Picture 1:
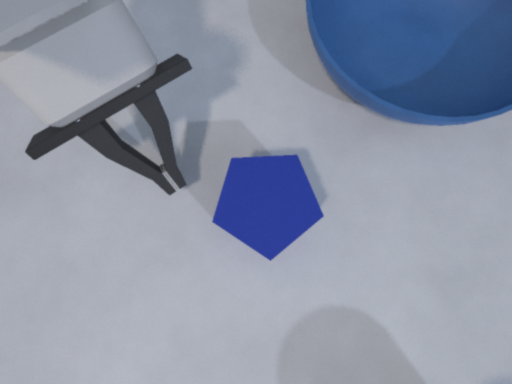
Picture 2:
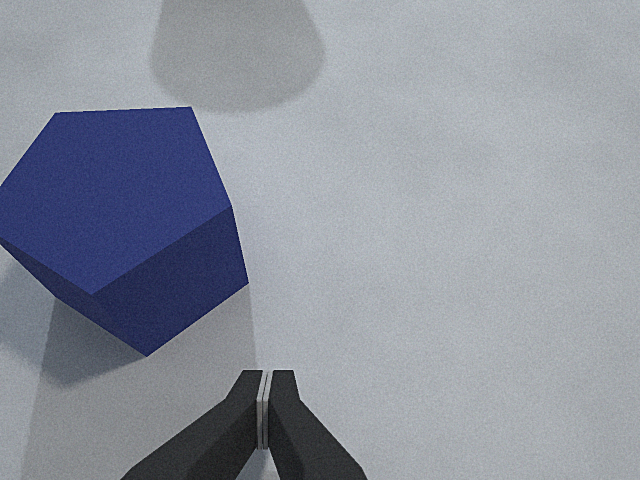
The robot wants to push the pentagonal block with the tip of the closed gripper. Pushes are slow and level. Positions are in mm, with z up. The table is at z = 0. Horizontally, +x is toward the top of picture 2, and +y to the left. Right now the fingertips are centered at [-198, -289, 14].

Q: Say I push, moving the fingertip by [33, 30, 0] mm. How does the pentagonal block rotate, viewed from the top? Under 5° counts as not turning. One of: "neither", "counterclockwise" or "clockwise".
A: neither
